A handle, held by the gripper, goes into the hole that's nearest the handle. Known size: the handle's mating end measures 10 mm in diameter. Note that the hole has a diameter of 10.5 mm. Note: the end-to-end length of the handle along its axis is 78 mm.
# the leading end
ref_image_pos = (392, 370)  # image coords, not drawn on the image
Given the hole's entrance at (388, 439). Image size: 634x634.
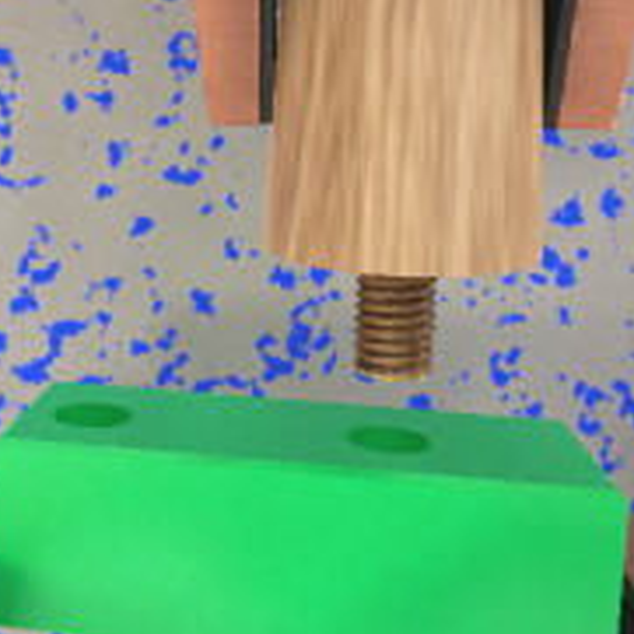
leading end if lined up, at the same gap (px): (392, 372)
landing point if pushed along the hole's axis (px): (388, 435)
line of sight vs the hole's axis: 72.0 degrees
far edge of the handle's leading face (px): (393, 358)
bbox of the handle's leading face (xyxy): [353, 358, 432, 382]

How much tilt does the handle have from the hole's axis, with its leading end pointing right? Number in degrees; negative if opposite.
1.1
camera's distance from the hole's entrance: 12.8 cm
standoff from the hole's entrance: 8.4 mm
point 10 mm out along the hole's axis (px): (393, 359)
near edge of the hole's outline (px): (387, 453)
